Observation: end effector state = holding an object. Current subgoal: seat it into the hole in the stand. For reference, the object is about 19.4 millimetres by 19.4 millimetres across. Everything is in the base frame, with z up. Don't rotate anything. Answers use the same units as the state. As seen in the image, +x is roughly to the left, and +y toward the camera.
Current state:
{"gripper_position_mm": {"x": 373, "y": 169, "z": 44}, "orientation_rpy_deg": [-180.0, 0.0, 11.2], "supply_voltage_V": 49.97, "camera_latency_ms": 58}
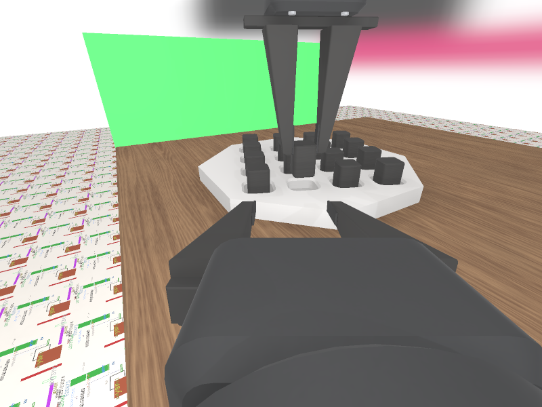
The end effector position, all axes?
{"x": 373, "y": 169, "z": 44}
